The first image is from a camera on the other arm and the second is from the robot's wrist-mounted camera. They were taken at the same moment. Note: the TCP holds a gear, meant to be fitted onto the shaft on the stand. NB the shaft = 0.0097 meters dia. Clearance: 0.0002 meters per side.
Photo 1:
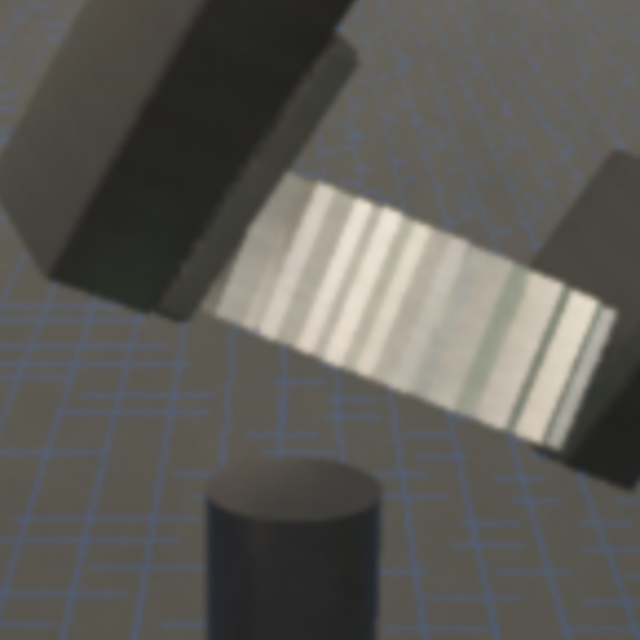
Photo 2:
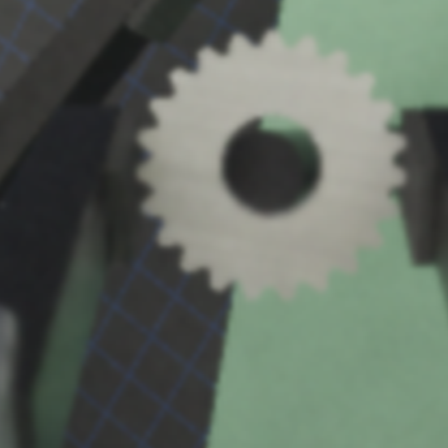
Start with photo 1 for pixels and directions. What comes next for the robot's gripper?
Swing the gear's tail end 21° to the left and 15° nearer to the camera, pivoting on its leading end. Shift the gear 0.25 cm to the left and 0.35 cm nearer to the camera. Then slide it straight on.
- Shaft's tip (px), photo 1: [294, 488]
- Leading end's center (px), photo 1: [343, 359]
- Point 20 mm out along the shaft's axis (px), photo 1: [301, 126]
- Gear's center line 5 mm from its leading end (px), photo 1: [377, 275]
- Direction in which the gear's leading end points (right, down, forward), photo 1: [-0.38, 0.91, 0.17]
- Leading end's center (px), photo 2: [271, 164]
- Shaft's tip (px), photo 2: [262, 174]
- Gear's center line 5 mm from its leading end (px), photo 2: [271, 165]
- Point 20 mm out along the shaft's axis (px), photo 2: [169, 184]
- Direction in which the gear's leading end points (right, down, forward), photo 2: [0.00, 0.10, 1.00]
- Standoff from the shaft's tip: 0.63 cm
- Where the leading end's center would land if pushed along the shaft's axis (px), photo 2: [297, 161]
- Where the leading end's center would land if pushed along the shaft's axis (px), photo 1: [340, 466]
